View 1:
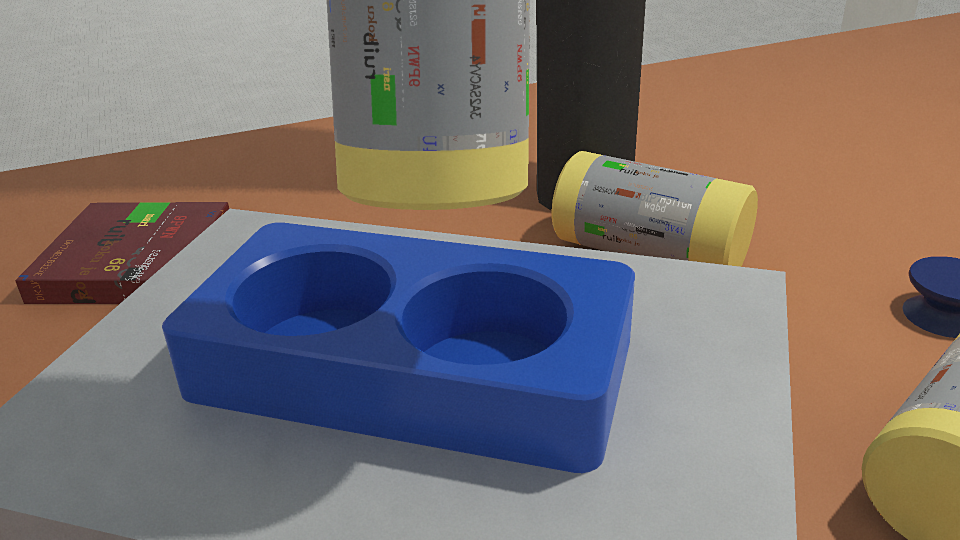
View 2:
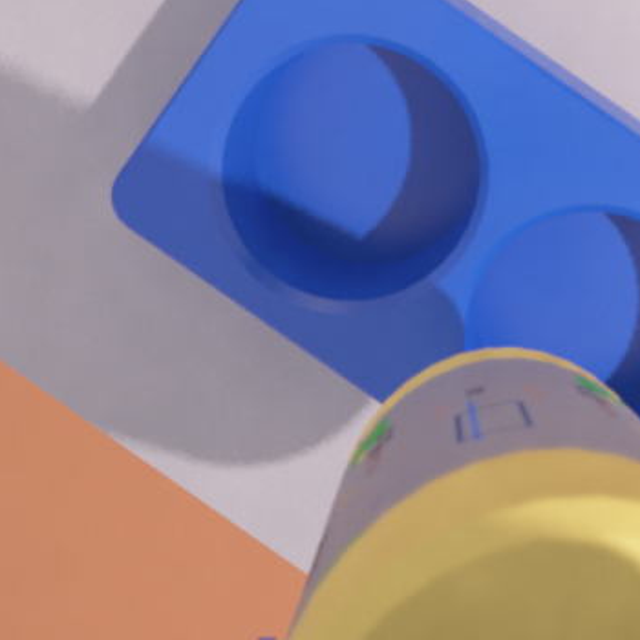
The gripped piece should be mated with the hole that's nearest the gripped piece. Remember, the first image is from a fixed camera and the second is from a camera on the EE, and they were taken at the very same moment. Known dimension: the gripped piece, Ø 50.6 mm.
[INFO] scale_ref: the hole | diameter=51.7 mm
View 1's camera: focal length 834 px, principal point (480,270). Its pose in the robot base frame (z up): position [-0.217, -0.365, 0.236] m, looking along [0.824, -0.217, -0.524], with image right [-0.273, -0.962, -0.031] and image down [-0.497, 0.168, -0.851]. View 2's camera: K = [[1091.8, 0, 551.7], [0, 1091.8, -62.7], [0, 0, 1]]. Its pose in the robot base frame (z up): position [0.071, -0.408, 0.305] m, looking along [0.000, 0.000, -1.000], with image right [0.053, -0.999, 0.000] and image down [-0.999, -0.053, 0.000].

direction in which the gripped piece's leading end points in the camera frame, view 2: [-0.10, 0.24, 0.97]
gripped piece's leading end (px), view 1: (433,191)
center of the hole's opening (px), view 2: (593,344)

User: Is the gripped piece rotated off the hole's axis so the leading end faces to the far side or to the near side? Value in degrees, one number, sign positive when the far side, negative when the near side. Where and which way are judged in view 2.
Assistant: 14
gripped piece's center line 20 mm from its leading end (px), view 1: (431,115)
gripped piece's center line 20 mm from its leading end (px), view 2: (509,560)
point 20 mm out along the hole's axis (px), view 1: (482,254)
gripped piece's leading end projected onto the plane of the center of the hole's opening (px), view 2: (512,390)
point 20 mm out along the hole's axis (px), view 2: (597,386)
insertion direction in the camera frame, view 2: [0.00, 0.00, 1.00]
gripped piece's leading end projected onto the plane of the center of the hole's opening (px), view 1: (443,336)
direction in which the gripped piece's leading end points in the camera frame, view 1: [0.01, 0.96, 0.28]
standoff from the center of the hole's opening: 48 mm

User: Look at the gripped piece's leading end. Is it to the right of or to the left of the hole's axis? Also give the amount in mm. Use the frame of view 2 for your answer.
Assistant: 16 mm left

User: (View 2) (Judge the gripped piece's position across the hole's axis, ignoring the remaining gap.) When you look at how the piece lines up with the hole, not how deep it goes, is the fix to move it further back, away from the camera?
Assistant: No

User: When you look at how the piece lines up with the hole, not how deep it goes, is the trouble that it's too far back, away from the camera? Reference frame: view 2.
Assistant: Yes
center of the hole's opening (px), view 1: (484,309)
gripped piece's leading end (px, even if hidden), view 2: (500,519)

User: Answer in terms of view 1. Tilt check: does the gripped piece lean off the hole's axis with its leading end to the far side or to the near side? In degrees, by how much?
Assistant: 15° to the near side

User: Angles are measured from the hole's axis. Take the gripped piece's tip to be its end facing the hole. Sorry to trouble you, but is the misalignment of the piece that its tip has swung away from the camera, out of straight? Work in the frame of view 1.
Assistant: No
